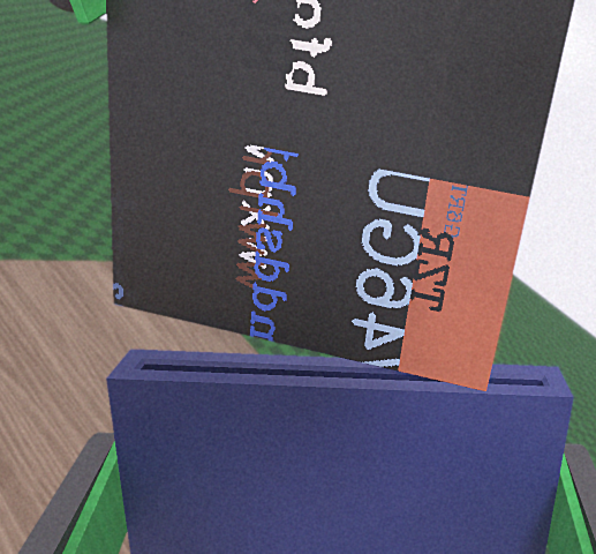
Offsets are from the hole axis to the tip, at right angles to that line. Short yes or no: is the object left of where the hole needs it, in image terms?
Yes
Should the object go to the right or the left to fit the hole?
It should go to the right.
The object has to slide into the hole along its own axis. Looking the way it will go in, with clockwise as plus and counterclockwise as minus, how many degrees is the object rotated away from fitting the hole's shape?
+12°
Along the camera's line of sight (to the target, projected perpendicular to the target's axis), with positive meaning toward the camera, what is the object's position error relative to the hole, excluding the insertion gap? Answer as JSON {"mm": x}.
{"mm": -3}
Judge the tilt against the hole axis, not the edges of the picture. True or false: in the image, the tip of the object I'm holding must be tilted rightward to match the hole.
True
